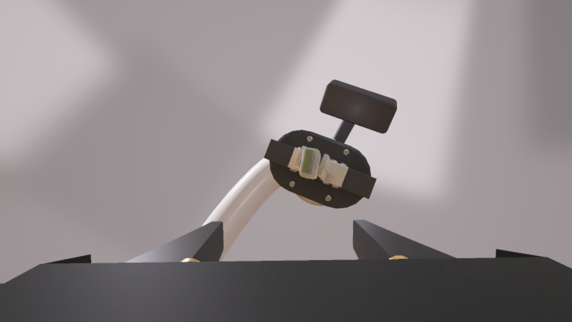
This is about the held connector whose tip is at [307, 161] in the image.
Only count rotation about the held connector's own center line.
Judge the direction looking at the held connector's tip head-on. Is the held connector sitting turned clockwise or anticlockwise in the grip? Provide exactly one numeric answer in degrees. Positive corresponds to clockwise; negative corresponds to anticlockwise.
-11
